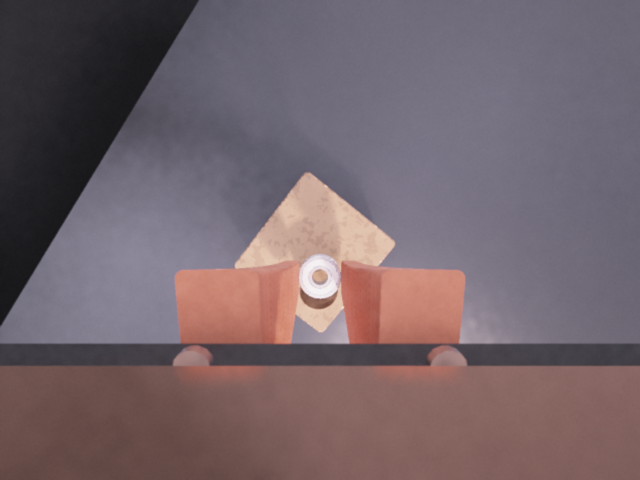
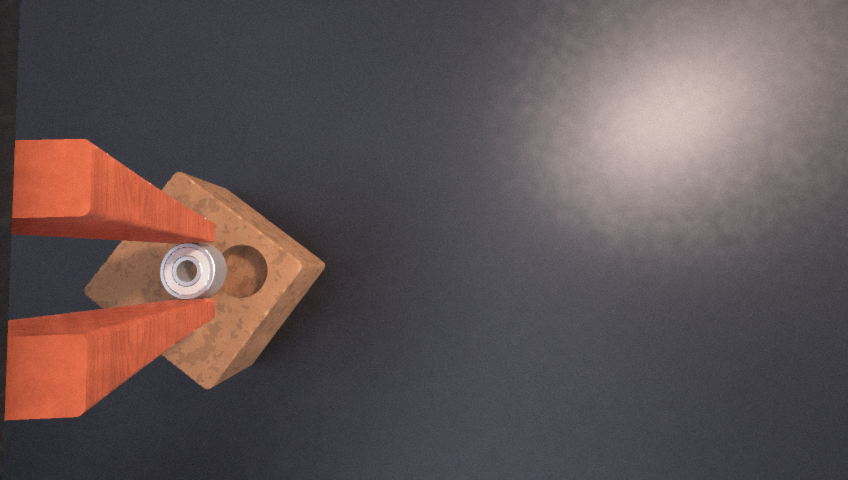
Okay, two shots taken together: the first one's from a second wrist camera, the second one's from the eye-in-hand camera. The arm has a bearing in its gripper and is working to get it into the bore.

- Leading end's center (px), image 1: [319, 274]
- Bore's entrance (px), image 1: [318, 290]
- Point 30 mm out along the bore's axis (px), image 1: [318, 316]
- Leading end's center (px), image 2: [200, 270]
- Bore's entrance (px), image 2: [241, 271]
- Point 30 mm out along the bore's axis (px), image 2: [188, 273]
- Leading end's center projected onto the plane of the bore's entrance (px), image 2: [212, 270]
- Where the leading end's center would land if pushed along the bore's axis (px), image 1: [319, 270]
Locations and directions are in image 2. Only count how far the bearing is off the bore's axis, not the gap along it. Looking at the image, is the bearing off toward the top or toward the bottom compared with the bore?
It's off toward the top of the image.
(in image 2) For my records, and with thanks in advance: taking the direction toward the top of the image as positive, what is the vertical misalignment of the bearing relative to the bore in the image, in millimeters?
+1 mm
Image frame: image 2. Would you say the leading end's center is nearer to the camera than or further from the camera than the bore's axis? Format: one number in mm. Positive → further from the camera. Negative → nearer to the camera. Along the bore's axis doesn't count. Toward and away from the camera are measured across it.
10
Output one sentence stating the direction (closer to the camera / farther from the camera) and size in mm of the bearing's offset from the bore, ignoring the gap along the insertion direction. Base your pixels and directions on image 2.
The bearing is 10 mm farther from the camera.
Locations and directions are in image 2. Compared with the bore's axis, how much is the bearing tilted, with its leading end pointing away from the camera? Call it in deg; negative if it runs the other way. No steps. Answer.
-3
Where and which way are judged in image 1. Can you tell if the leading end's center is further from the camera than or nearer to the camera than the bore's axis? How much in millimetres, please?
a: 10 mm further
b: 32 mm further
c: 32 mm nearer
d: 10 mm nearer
d
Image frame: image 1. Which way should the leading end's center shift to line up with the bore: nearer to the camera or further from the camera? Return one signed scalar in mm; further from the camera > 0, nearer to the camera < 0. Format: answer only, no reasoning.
10
